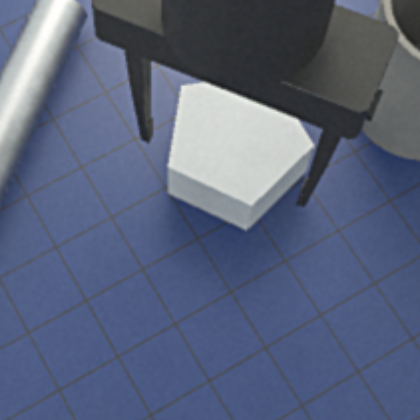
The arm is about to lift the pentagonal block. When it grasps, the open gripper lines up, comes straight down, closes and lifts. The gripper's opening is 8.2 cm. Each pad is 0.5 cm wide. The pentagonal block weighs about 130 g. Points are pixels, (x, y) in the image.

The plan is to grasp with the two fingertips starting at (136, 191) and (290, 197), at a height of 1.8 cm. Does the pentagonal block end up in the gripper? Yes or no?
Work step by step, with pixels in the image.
Way in: clear.
The fingers overlap it by 1.9 cm from their tips.
They meet a corner or a slope.
That's too steep for friction to hold.
Answer: No
